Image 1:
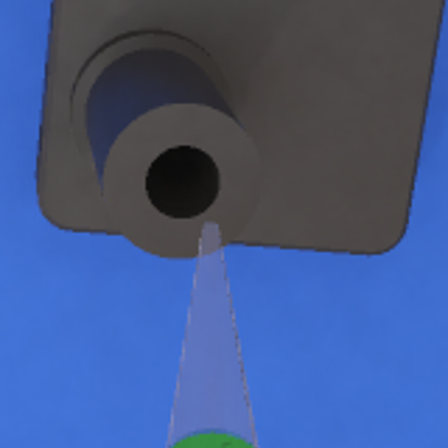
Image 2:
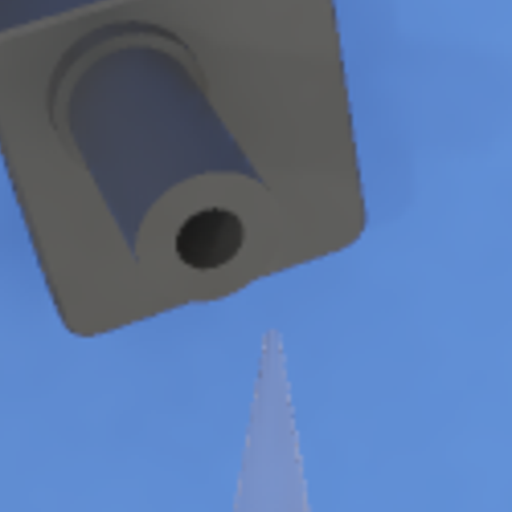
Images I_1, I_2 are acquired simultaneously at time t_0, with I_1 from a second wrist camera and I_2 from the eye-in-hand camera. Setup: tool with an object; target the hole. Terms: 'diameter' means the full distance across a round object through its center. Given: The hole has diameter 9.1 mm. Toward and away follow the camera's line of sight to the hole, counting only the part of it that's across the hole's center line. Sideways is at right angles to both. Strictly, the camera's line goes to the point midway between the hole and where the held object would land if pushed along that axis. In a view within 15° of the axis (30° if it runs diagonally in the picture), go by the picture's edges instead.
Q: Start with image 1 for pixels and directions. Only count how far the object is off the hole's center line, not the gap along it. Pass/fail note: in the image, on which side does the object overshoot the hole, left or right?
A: Right

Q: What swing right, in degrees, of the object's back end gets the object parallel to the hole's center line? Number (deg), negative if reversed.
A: 14

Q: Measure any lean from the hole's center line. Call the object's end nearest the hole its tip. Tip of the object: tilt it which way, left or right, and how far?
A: 14° to the left

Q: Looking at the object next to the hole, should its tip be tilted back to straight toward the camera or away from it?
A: Its tip should be tilted back away from the camera.

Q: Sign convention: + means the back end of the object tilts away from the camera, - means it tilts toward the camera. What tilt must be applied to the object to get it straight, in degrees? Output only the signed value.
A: -14

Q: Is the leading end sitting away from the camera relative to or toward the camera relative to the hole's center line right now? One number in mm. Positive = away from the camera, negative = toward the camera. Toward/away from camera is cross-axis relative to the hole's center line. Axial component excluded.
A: 0
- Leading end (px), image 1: (210,228)
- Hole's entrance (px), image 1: (183,182)
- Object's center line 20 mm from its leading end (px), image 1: (211,347)
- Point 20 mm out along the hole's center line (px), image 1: (204,229)
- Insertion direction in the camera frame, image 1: [-0.14, -0.32, 0.94]
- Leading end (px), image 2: (272,335)
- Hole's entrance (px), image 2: (210,239)
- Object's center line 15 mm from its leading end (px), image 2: (272,415)
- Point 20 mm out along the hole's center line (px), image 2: (261,326)
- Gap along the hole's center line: 22 mm
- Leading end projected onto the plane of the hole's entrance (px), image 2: (215,239)
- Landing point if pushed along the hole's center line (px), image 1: (186,177)
